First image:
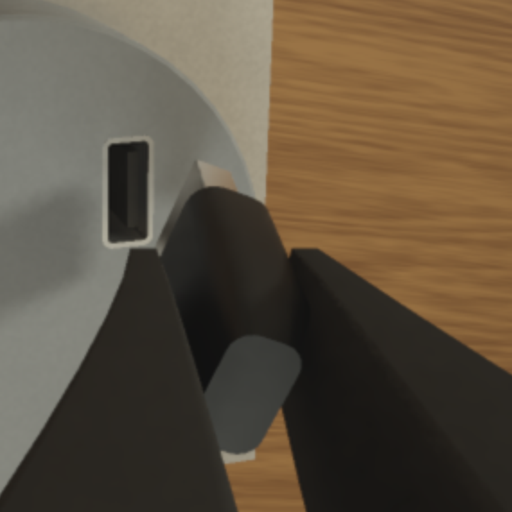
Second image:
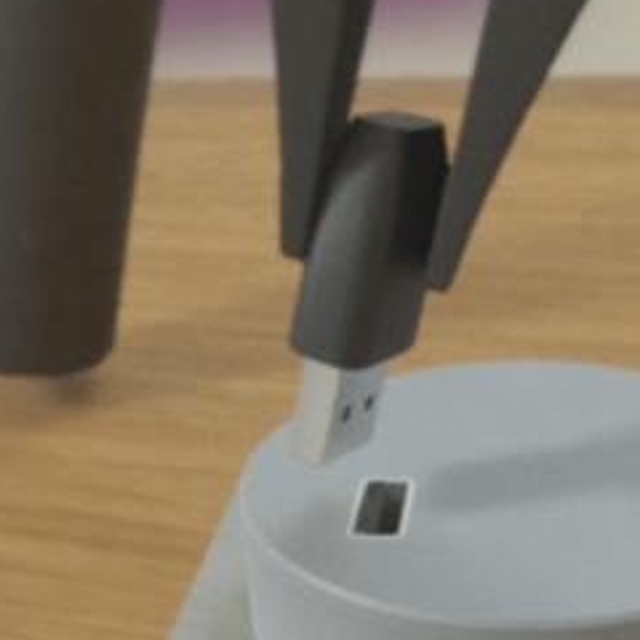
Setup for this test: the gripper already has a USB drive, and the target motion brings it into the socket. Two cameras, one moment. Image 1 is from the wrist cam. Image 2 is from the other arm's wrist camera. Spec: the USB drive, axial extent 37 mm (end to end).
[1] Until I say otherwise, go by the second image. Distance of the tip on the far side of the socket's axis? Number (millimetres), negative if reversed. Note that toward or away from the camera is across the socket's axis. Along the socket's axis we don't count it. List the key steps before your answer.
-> The second image: tip at (330, 448), socket at (381, 507)
The first image: tip at (192, 209), socket at (128, 192)
Let g be the gap along the axis, d the offset away from the second image's camera, and s the offset to the right in the second image
s ≈ -5.3 mm
In the second image it looks 6.8 mm out along the axis: 0.88 g + 0.48 d + 0.01 s = 6.8
In the first image it looks -3.7 mm across the axis (down is positive): 0.56 d + 0.83 s = -3.7
Solving: g = 7.1 mm, d = 1.2 mm
Answer: +1.2
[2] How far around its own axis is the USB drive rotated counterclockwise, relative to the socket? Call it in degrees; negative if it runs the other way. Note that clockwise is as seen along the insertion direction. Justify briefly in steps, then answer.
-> Across its tip, its midline runs from (312, 441) to (347, 455)
Matched to the socket, that would run from (310, 443) to (349, 453)
So it's rolled about 21° clockwise
Answer: -21
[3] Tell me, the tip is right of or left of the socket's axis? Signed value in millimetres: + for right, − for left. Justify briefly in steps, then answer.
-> Tip at (330, 448), socket at (381, 507)
Gap along the axis ≈ 7.2 mm
Pushed straight in, it lands at (334, 505)
Its miss has a component of 46.9 px left
Scale that way ≈ 8.92 px/mm
Offset = 46.9 / 8.92 = 5.3 mm
Answer: -5.3
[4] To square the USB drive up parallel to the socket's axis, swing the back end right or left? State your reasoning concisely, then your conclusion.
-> Tip at (330, 448)
30 mm back along its center line: (385, 187)
If it were straight, that would be at (309, 187)
The difference has a component of 76.1 px right
At about 9.68 px/mm, that's 76.1 / 9.68 = 7.9 mm
Its back end leans asin(7.9 / 30) = 15° that way, so its tip points left
Answer: left
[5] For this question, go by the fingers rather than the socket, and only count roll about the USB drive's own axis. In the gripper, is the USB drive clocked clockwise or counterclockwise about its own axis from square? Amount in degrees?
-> 21 degrees clockwise
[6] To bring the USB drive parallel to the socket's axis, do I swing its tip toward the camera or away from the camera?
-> away
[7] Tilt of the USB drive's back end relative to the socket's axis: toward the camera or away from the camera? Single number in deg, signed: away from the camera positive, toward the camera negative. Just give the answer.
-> +3
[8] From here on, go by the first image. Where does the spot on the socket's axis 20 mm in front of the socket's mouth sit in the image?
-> (189, 250)
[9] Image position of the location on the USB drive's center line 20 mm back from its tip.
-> (216, 295)
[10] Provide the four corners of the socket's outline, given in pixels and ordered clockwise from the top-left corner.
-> (107, 143), (148, 140), (147, 239), (107, 243)
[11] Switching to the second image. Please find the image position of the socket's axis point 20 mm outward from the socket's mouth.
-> (371, 342)
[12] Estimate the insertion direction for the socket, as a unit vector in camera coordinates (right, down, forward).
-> [0.09, 0.92, 0.37]
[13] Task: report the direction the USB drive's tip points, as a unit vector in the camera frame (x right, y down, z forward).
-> [-0.17, 0.93, 0.32]
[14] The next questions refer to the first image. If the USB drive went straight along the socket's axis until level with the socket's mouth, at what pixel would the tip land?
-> (170, 191)
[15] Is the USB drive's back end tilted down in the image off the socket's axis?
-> yes
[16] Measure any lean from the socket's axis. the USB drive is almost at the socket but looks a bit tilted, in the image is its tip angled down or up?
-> its tip is angled up.
